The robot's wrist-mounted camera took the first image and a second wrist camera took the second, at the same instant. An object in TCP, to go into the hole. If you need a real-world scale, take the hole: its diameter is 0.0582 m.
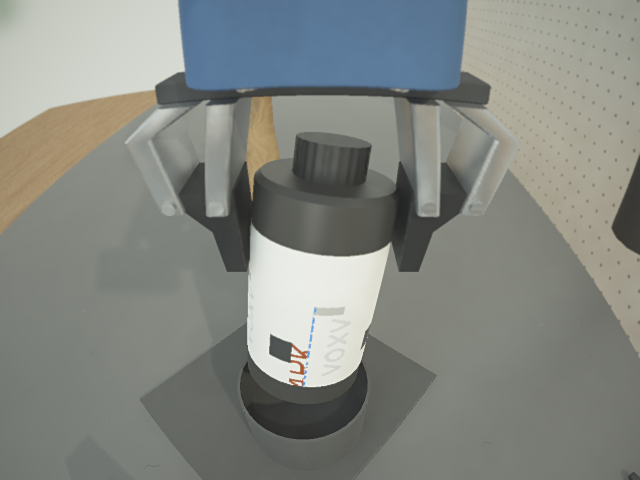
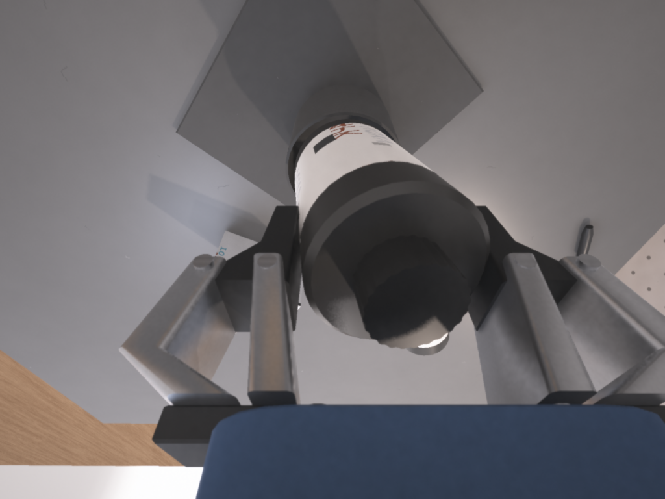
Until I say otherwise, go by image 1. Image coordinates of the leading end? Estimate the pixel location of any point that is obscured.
[302, 364]
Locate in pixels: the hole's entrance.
[303, 380]
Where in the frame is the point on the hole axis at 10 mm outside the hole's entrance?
[302, 369]
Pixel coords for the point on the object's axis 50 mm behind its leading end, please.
[315, 268]
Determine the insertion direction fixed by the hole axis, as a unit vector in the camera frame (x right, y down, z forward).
[0.00, 0.80, 0.60]
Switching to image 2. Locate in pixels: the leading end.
[344, 172]
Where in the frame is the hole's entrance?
[344, 173]
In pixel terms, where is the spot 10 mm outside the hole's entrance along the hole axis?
[345, 183]
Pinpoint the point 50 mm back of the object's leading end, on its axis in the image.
[367, 216]
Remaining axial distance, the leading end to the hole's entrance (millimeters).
7.1 mm
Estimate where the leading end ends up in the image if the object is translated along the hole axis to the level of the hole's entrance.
[344, 164]
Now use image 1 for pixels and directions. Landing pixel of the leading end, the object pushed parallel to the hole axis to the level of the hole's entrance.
[303, 372]
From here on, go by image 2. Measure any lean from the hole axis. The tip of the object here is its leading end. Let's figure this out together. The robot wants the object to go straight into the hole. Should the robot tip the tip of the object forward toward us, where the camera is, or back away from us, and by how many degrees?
Forward toward us, 11 degrees.
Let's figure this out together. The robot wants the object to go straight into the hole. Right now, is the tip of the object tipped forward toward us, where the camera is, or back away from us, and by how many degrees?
Back away from us, 11 degrees.
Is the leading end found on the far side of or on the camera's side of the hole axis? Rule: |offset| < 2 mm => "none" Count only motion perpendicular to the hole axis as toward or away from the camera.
Camera's side
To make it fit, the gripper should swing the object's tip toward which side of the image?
Right
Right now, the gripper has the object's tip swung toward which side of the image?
Left
